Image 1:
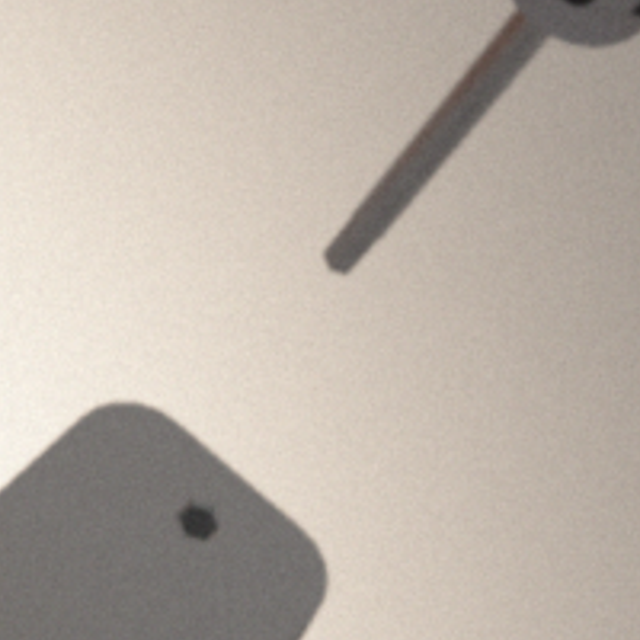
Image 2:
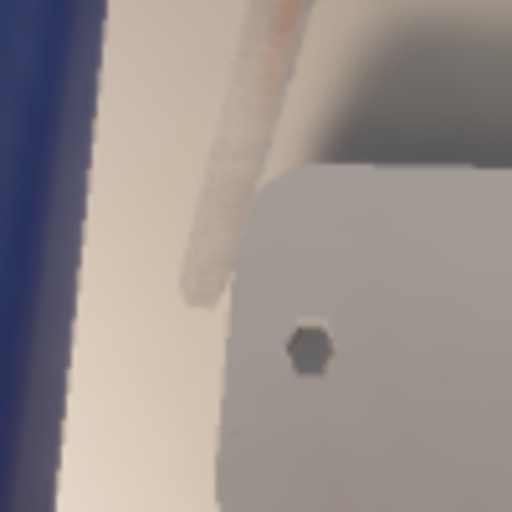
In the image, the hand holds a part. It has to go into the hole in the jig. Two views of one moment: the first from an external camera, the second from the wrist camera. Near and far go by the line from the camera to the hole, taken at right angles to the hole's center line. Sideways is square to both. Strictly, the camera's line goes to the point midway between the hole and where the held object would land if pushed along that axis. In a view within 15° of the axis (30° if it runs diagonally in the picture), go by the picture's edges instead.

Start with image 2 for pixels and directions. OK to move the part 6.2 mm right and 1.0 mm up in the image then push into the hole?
Not yet. Tilt the part's rear end 10° left and 9° down in the image, pivoting on its tip. Roll it 2° clockwise, as seen from its rear end. Then make that move, and slide it straight in.
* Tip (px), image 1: (339, 258)
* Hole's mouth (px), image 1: (200, 521)
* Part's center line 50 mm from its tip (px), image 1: (501, 61)
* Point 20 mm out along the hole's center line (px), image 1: (246, 430)
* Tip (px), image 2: (202, 285)
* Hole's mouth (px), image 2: (309, 348)
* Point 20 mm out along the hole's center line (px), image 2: (298, 319)
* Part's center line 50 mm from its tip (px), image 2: (275, 19)
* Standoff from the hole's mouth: 46.2 mm
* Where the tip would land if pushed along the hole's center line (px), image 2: (248, 359)
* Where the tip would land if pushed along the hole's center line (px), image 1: (225, 484)
